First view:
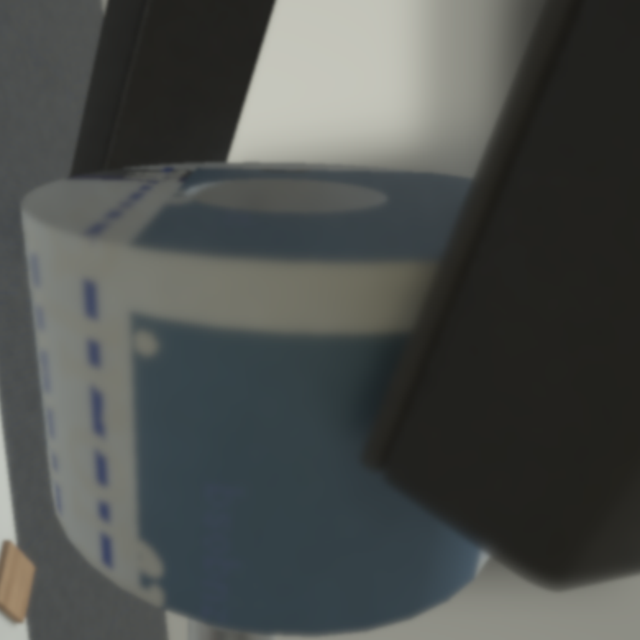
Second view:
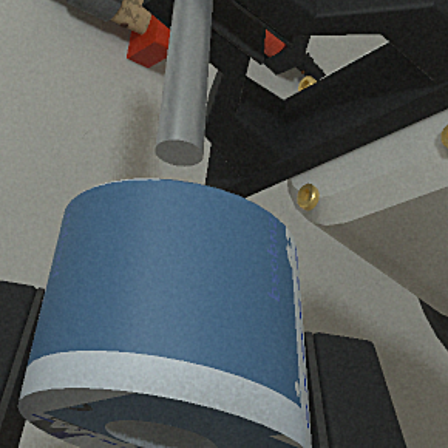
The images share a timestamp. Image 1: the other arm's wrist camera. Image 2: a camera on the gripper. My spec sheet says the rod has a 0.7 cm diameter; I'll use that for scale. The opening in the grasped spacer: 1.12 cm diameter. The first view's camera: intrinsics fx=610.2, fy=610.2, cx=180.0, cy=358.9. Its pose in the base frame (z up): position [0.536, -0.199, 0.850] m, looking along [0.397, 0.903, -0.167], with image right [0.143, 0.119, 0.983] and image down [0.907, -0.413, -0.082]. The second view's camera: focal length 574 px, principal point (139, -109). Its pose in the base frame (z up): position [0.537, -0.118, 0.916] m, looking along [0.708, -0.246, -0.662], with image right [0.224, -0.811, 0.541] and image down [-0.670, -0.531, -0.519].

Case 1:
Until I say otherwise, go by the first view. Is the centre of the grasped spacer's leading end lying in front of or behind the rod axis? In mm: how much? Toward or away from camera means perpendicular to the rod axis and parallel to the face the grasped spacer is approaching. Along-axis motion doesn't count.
0.3 mm behind
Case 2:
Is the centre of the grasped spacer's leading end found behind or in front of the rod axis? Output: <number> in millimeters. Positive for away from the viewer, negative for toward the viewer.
0.3
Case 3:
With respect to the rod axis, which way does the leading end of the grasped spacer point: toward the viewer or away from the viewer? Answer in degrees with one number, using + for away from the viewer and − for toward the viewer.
0.0
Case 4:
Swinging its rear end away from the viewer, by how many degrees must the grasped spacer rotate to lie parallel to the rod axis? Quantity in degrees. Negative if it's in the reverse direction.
0.0
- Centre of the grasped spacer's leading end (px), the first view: (265, 466)
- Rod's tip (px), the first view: (233, 596)
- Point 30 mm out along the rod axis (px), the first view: (250, 204)
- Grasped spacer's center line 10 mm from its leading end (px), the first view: (274, 333)
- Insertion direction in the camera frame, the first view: [0.00, 0.91, 0.42]
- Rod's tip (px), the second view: (179, 153)
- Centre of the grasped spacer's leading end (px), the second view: (177, 238)
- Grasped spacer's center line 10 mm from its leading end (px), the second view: (169, 334)
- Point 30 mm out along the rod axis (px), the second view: (152, 432)
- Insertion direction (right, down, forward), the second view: [0.15, -0.59, 0.79]
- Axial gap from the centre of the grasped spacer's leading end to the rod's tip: 12.0 mm
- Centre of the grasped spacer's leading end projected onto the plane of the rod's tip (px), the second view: (185, 147)
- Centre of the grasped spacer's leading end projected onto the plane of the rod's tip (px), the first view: (256, 595)
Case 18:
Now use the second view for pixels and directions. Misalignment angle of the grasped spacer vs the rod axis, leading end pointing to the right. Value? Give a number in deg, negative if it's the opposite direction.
-0.2
